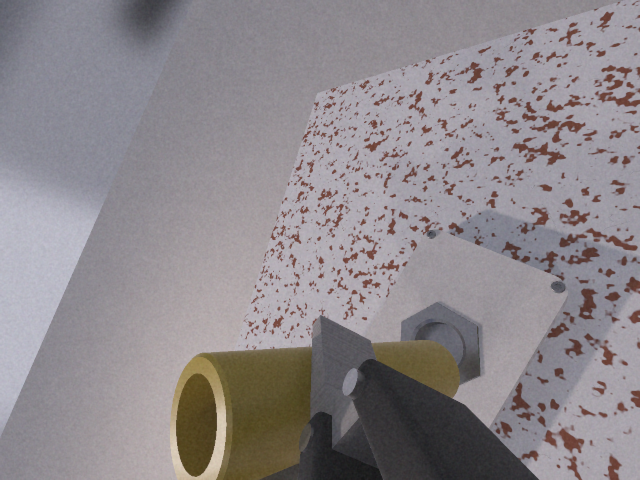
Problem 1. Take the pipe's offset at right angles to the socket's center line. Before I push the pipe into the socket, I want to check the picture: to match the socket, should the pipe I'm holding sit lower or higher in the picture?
higher

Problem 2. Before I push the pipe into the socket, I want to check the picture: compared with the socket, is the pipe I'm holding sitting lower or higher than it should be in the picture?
lower

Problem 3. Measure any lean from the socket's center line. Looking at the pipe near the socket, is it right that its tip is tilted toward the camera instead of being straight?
Yes

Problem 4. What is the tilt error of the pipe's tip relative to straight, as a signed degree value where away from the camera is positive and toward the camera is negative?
-7°

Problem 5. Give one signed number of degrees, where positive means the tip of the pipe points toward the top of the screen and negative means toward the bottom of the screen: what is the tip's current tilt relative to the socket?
6

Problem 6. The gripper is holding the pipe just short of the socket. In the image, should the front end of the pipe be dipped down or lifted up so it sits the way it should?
down

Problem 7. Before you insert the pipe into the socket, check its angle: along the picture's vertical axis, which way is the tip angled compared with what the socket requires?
Up

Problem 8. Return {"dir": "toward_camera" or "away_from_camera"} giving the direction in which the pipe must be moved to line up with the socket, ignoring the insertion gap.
{"dir": "away_from_camera"}
